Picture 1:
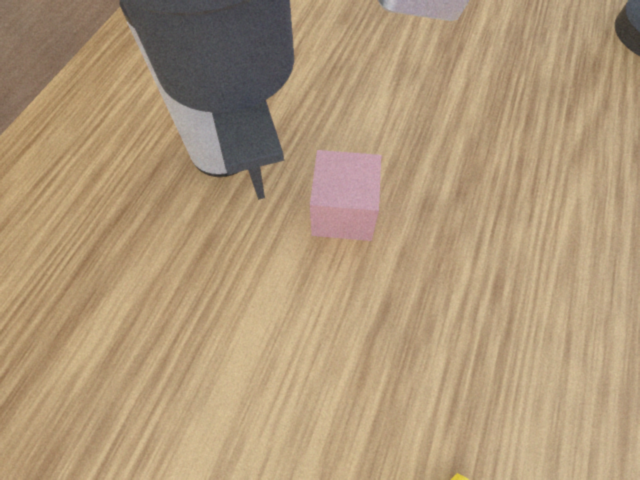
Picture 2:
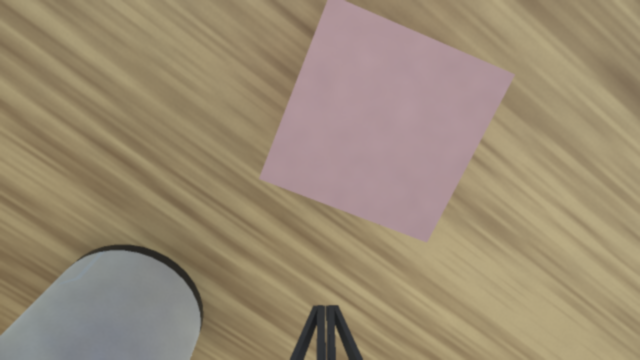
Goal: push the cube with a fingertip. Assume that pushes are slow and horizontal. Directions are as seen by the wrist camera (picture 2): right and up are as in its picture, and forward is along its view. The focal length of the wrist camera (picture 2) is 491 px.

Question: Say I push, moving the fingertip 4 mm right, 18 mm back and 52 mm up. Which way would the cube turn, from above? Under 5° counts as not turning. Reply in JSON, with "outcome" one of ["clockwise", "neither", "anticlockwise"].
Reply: {"outcome": "clockwise"}

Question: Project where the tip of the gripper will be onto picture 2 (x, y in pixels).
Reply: (341, 128)

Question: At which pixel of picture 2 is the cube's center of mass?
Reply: (373, 110)

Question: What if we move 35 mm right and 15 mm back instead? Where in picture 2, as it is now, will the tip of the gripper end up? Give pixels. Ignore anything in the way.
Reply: (457, 327)

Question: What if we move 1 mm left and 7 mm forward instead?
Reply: (323, 306)

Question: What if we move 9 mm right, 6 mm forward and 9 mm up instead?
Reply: (355, 279)

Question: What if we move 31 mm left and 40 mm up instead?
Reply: (221, 176)
